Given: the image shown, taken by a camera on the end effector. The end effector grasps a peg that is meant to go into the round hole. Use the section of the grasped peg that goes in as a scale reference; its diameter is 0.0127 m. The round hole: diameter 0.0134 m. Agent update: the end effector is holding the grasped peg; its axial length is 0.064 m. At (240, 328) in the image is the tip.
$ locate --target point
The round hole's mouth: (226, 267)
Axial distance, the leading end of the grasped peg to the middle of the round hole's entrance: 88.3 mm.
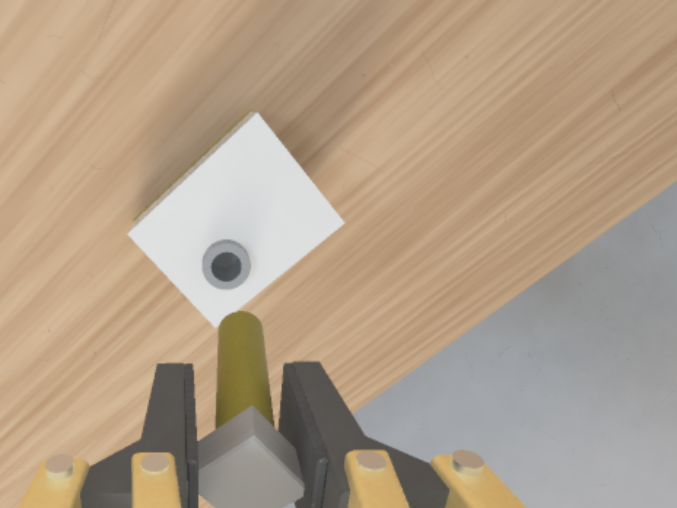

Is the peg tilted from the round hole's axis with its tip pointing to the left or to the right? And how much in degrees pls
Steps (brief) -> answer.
Tip at (240, 328)
50 mm back along its center line: (245, 440)
If it were straight, that would be at (256, 418)
The difference has a component of 10.1 px to the left
At about 4.87 px/mm, that's 10.1 / 4.87 = 2.1 mm
Its tail end leans asin(2.1 / 50) = 2° that way, so its tip points to the right
So: right, 2°
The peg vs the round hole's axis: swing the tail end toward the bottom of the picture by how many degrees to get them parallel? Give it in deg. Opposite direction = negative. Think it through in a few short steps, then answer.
Tip at (240, 328)
50 mm back along its center line: (245, 440)
If it were straight, that would be at (256, 418)
The difference has a component of 22.7 px toward the bottom of the picture
At about 4.17 px/mm, that's 22.7 / 4.17 = 5.4 mm
Its tail end leans asin(5.4 / 50) = 6° that way, so its tip points toward the top of the picture
So: -6
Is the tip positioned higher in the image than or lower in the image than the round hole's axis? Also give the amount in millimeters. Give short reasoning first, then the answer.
Tip at (240, 328), round hole at (226, 267)
Gap along the axis ≈ 88.3 mm
Pushed straight in, it lands at (226, 253)
Its miss has a component of 14.1 px toward the top of the picture
Scale that way ≈ 2.25 px/mm
Offset = 14.1 / 2.25 = 6.3 mm
So: higher, 6.3 mm
